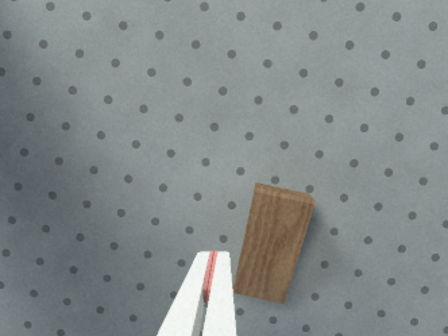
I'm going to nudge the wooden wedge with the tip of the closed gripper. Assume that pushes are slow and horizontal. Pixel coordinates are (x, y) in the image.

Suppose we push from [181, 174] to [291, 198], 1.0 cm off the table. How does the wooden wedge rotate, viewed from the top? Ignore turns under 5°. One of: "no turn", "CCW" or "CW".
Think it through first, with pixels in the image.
In the image, it goes mostly right.
The center of mass is at [273, 232].
The push's line passes above the center of mass.
Pushing right, above the center of mass, turns it clockwise.
Answer: CW
